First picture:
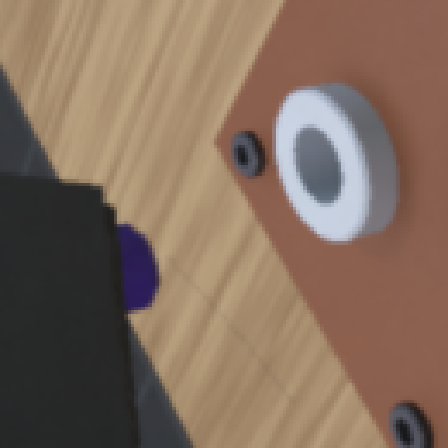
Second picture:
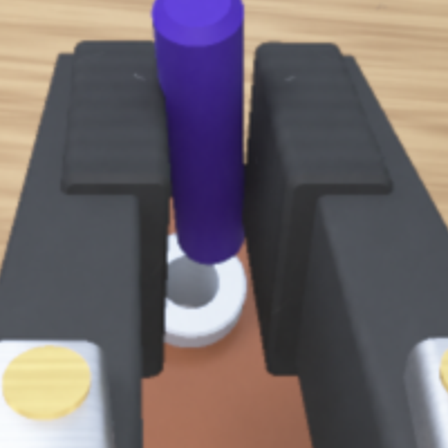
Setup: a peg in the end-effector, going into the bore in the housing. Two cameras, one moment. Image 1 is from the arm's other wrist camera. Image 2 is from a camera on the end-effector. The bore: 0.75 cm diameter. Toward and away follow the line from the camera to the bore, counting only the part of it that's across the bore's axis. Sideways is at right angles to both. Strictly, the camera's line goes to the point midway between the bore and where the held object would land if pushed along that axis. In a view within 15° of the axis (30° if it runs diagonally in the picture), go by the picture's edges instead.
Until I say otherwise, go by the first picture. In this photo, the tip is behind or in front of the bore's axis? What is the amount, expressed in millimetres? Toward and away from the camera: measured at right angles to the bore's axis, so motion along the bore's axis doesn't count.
3.8 mm in front

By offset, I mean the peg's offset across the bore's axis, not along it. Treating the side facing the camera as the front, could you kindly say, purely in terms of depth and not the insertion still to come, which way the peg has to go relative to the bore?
Toward the back

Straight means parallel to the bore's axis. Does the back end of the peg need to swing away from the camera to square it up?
No

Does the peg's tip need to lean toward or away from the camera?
It needs to lean away from the camera.
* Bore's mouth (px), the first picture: (317, 165)
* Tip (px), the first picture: (146, 262)
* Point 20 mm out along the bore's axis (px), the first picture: (139, 207)
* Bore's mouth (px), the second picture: (190, 281)
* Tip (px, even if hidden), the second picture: (210, 239)
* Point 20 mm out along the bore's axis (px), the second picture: (201, 202)
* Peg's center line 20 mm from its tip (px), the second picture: (204, 126)
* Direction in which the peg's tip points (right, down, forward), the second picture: [0.05, 0.63, 0.78]
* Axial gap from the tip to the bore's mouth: 22.7 mm
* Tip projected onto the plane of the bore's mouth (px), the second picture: (196, 325)
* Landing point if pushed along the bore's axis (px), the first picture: (354, 209)

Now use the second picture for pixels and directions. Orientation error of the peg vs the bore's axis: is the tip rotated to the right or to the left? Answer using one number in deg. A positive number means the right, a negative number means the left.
6

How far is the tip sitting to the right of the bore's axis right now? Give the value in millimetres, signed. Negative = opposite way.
1.6

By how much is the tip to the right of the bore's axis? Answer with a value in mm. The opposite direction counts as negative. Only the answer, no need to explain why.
1.6
